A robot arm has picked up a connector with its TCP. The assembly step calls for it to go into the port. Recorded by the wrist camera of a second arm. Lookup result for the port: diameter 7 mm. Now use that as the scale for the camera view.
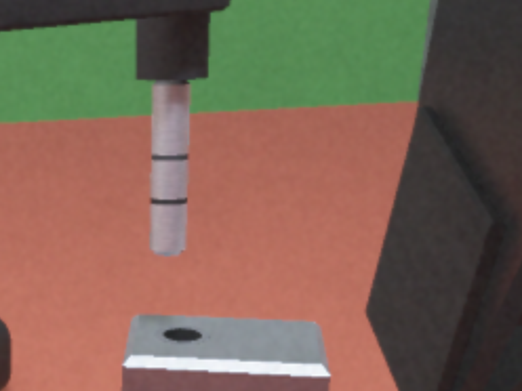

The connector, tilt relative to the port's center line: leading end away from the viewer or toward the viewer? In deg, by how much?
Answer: toward, 6°
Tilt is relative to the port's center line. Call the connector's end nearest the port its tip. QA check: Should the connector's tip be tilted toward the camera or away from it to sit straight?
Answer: The tip should be tilted 6° away from the camera.
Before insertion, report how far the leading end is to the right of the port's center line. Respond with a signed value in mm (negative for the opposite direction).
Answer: -3.3
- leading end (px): (167, 253)
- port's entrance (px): (182, 335)
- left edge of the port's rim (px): (162, 334)
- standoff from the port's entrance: 15.0 mm
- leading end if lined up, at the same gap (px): (186, 254)
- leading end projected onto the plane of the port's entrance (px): (163, 333)
